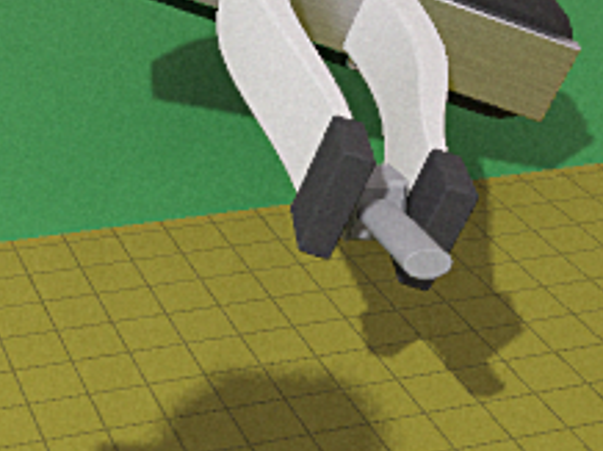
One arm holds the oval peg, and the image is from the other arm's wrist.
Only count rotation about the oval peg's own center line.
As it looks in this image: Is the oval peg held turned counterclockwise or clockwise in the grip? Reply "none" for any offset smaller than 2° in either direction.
Counterclockwise
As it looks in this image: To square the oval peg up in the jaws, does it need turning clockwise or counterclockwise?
Clockwise
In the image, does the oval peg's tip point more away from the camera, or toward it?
Toward
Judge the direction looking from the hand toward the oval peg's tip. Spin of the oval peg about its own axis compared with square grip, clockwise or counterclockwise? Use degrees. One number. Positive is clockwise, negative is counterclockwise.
19
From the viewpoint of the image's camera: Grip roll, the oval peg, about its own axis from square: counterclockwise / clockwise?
Counterclockwise
